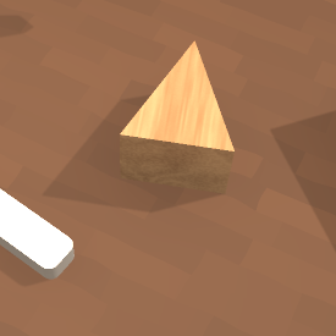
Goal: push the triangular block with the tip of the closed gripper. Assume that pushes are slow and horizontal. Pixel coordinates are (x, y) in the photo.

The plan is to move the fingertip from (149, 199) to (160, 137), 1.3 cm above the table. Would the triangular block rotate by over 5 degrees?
Yes
